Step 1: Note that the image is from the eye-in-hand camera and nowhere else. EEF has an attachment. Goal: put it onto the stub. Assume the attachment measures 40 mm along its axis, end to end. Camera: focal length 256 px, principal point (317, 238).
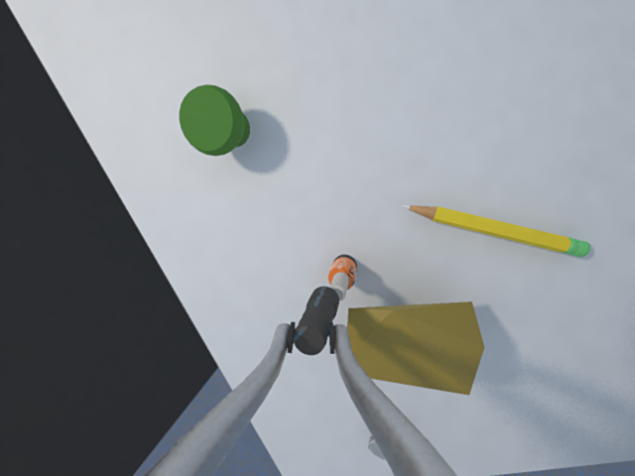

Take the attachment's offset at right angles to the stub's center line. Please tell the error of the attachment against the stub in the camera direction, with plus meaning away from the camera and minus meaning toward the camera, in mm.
+3.3 mm
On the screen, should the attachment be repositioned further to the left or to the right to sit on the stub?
It should be repositioned further to the right.
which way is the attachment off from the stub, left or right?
left
